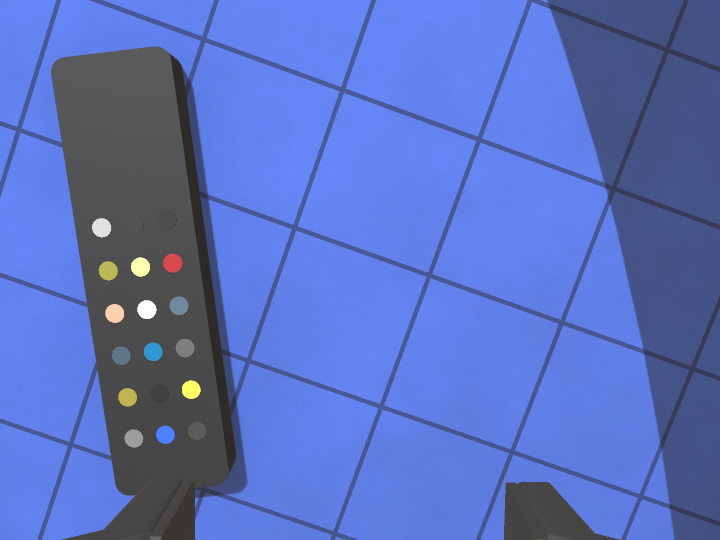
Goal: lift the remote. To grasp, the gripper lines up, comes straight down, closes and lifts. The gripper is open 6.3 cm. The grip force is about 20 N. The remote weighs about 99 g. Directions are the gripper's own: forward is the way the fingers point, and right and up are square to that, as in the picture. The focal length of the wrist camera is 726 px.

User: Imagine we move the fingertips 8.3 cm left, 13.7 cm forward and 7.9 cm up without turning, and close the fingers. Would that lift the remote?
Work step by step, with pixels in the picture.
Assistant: Open fingertips: (53, 158) and (219, 160)
Their height above the table: 0.5 cm
Way in: clear.
The fingers overlap it by 1.2 cm from their tips.
Width at the pads: 4.5 cm
Once gripped, the pads press on it about 5° from head-on.
Weight: about 99 g
Center of mass: (148, 275), 4.5 cm horizontally from the middle of where it's gripped
The pads can hold that.
Answer: Yes.
